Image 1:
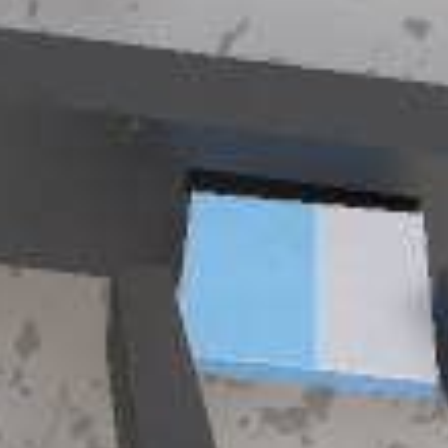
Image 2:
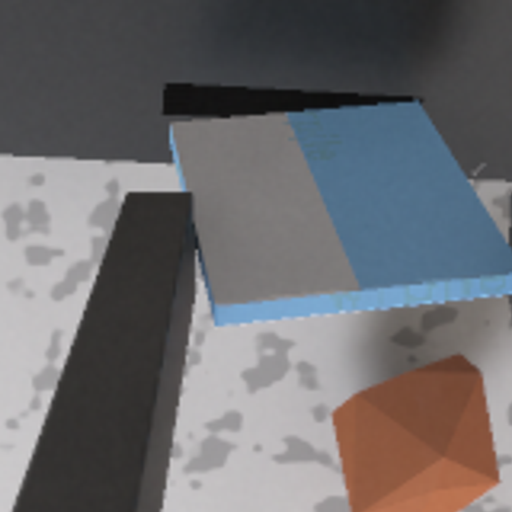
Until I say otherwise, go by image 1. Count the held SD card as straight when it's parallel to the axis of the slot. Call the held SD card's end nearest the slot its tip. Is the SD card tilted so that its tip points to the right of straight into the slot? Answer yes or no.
yes
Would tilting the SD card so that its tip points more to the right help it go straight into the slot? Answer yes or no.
no
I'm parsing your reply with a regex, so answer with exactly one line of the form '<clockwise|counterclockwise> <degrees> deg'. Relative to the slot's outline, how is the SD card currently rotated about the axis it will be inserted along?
counterclockwise 6 deg
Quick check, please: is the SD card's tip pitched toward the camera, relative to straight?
No
